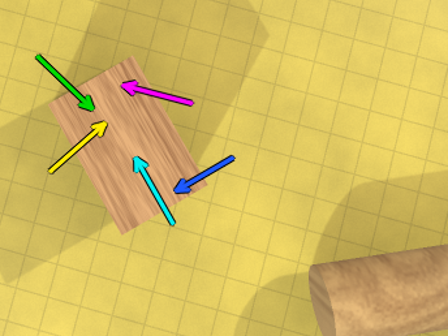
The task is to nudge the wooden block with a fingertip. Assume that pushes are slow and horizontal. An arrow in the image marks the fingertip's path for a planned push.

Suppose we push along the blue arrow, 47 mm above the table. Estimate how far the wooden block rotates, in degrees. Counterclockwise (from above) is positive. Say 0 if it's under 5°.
-21
